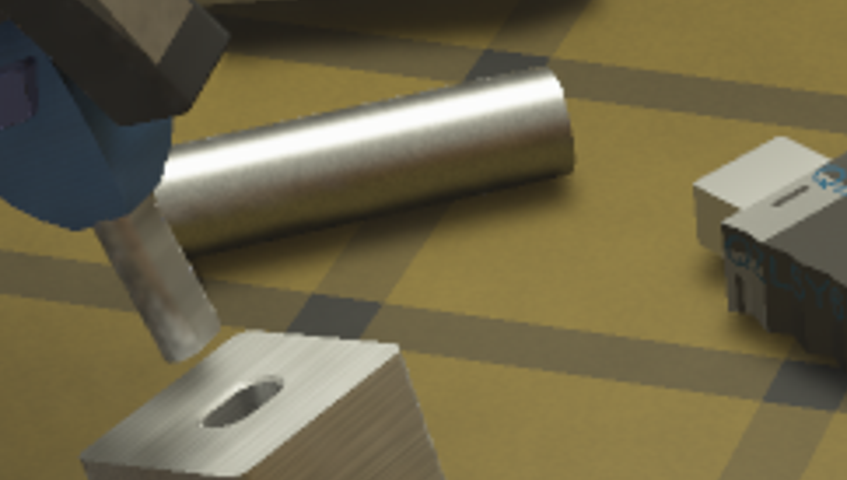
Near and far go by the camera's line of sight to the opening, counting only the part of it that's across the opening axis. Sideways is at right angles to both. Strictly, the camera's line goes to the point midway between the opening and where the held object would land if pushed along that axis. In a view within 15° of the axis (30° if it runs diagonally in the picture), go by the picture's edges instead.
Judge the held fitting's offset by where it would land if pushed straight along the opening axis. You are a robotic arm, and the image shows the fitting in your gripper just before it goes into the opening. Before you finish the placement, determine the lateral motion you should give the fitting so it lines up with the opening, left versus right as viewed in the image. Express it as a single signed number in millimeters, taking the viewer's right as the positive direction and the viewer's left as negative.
+1.8 mm
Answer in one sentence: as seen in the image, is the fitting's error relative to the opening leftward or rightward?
Its error is leftward.
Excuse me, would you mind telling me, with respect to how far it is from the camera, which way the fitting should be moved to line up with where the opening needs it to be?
Nearer the camera
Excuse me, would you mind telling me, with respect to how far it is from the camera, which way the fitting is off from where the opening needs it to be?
Too far from the camera
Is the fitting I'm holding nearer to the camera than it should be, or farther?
It's farther than it should be.
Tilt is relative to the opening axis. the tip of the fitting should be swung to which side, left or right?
left
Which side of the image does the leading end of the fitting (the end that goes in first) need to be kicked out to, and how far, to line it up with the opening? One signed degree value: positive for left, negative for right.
8°
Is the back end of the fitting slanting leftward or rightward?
It slants leftward.
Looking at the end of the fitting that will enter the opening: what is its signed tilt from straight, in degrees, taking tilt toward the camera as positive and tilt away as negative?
8°
